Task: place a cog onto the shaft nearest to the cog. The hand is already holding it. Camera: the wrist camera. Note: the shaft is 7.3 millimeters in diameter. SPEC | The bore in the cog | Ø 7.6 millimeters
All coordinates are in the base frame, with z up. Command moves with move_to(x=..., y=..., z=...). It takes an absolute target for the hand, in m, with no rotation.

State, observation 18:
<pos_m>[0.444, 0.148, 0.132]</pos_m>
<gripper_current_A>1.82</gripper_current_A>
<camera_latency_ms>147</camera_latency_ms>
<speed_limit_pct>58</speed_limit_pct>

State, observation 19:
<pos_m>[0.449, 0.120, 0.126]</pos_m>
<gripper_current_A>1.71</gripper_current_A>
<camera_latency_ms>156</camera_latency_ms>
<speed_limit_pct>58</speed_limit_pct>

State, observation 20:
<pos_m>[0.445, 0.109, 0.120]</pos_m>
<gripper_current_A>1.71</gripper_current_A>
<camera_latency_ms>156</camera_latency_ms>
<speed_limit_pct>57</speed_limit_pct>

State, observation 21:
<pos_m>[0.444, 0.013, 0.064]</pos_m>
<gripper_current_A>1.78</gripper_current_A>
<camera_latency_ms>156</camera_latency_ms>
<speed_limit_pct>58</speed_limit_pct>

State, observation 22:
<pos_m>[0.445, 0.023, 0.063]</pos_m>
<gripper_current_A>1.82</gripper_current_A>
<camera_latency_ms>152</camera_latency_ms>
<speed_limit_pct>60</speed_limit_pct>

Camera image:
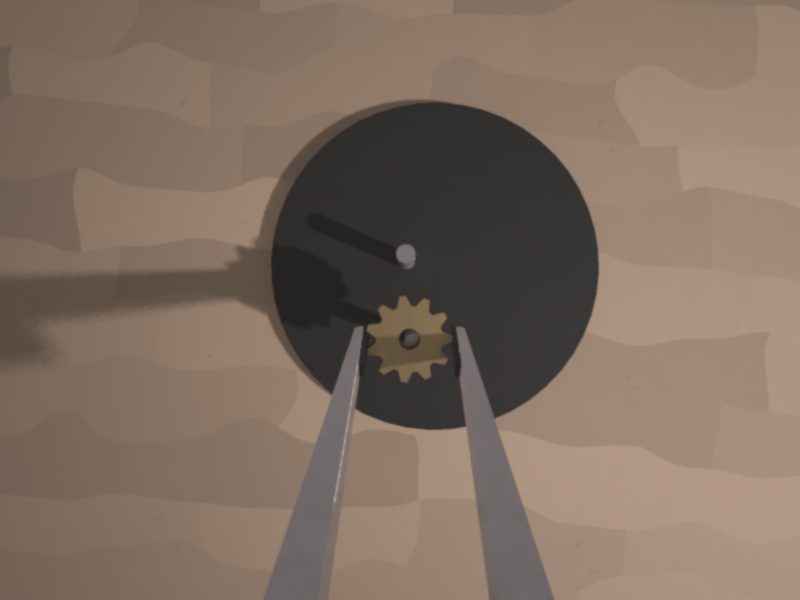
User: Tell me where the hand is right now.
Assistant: [0.445, 0.023, 0.063]
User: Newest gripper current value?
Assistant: 1.82 A
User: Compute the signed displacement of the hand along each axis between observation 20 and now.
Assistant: [0.000, -0.086, -0.057]
